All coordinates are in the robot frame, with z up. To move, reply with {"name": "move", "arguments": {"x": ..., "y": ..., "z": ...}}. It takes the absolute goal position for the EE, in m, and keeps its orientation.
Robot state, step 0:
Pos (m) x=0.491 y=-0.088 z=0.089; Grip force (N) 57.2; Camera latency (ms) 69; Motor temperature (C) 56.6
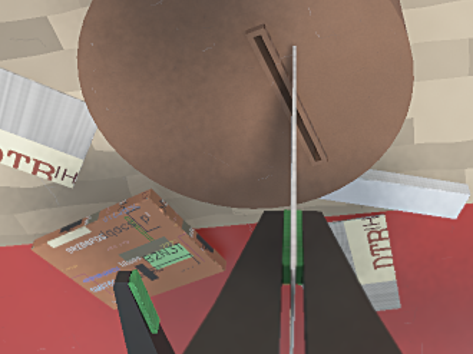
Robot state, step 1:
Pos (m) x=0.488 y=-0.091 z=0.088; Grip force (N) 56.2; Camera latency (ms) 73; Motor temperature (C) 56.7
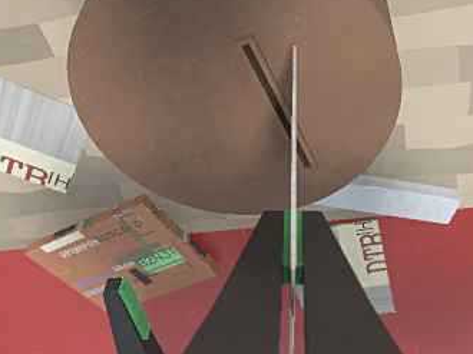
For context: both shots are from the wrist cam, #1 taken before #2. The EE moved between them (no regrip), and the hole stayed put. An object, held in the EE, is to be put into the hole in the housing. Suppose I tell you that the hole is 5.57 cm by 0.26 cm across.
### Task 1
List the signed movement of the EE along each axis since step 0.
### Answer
x=-0.003 y=-0.003 z=-0.001
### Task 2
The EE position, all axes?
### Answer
x=0.488 y=-0.091 z=0.088
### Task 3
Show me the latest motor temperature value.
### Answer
56.7 C
